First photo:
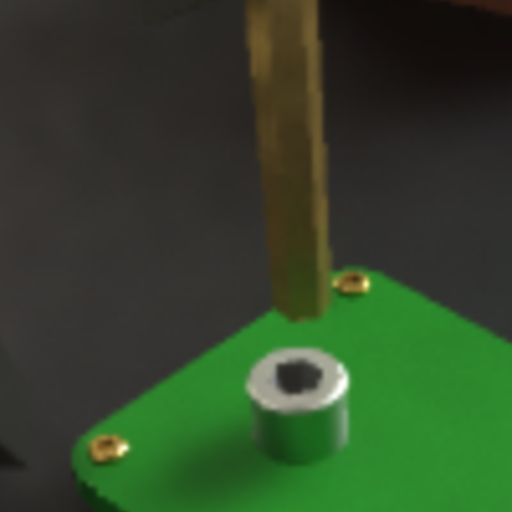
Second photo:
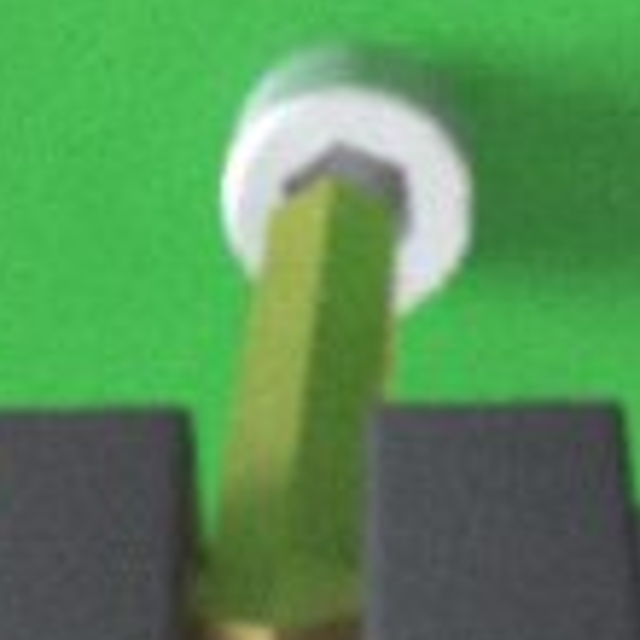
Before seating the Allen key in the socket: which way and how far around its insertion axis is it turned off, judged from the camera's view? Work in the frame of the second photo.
clockwise 6.1°
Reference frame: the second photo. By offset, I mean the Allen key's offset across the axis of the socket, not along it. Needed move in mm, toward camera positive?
-1.9 mm
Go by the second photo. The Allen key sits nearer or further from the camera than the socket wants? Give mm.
Nearer, 1.9 mm.
